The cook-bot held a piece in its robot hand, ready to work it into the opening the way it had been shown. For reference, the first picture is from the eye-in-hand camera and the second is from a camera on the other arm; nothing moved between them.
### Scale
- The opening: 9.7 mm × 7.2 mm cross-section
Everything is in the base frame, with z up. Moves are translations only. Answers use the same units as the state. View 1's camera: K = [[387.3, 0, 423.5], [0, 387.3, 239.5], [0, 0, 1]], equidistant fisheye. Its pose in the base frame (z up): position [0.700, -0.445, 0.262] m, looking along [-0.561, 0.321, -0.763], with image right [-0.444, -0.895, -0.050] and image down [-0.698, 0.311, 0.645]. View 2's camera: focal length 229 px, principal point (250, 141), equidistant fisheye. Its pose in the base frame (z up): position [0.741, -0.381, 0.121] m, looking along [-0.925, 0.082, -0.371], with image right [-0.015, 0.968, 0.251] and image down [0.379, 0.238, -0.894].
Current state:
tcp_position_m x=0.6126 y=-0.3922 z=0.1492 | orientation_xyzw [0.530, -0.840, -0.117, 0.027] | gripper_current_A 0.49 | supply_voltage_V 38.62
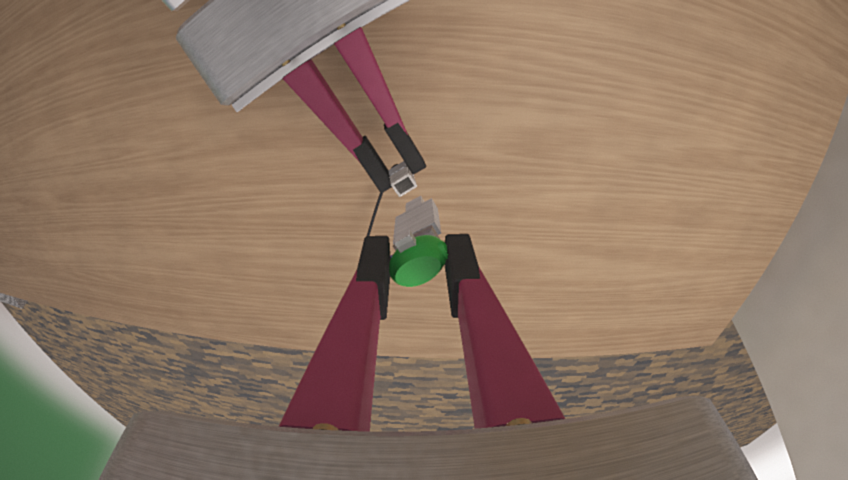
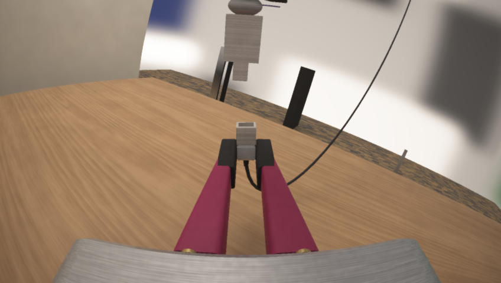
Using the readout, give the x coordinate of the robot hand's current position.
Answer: 0.6126
